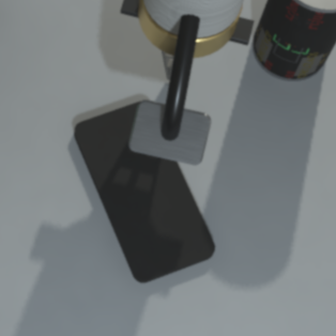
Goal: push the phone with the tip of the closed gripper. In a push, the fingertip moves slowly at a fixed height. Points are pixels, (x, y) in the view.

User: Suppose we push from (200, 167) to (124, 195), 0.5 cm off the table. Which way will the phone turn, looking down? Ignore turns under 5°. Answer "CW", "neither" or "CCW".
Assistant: neither
